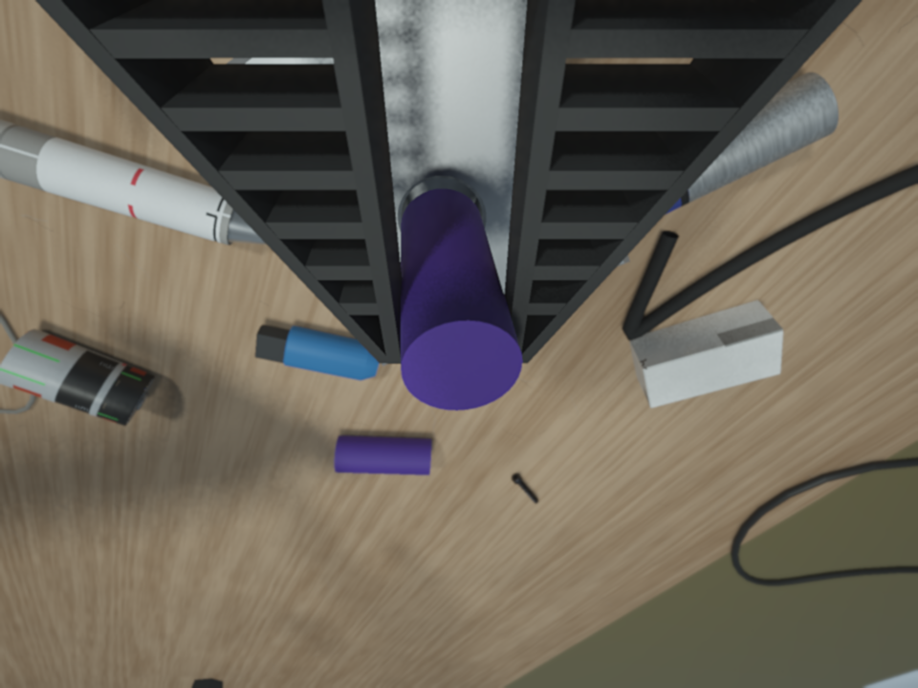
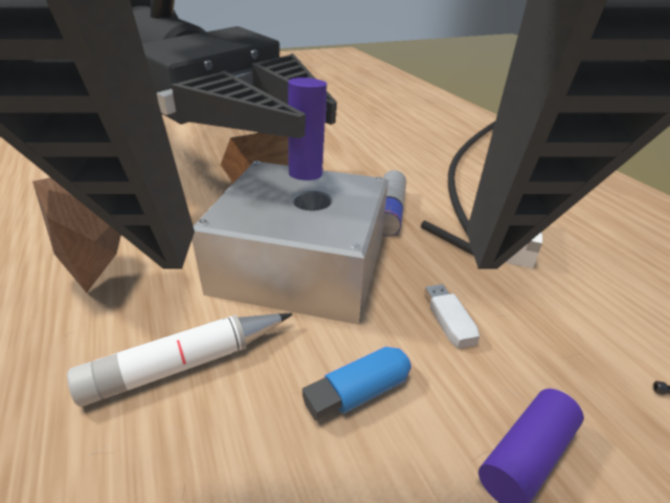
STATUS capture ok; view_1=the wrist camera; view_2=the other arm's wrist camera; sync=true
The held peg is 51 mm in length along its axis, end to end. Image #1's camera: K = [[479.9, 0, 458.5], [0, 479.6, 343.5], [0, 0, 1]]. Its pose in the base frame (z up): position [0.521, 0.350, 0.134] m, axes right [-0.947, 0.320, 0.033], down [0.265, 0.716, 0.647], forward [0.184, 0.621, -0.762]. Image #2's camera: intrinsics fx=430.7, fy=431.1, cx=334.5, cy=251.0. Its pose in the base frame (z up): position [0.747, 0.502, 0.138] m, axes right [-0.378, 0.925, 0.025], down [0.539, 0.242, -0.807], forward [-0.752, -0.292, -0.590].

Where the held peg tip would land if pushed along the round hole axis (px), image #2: [305, 197]
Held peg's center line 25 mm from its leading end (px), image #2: [306, 131]
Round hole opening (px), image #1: [442, 219]
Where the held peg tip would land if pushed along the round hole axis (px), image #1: [441, 201]
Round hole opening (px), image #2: [312, 200]
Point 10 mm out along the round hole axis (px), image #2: [312, 185]
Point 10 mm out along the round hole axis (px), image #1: [442, 236]
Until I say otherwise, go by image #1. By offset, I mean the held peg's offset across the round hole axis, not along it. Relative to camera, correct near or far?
Far
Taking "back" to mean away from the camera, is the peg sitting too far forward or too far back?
too far forward
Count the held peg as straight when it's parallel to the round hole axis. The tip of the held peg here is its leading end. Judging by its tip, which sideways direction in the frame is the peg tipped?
Left
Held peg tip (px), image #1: [441, 228]
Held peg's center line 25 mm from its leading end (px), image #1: [449, 283]
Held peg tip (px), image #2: [305, 173]
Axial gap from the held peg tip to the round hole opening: 15.8 mm
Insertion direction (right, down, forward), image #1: [-0.03, -0.65, 0.76]
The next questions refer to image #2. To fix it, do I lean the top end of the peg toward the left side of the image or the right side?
Left side
